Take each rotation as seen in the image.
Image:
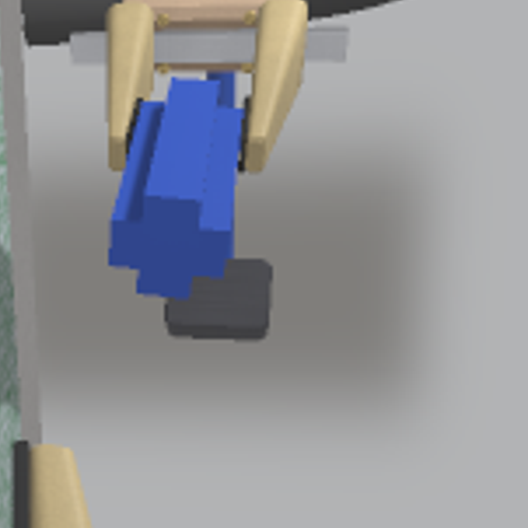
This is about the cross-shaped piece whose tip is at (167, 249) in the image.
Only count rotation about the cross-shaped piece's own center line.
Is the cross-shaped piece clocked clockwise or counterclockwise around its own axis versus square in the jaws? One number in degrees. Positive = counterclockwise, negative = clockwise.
-5

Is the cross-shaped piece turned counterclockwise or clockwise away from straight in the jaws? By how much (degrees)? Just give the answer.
Clockwise, 5 degrees

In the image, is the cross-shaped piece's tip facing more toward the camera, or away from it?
Toward
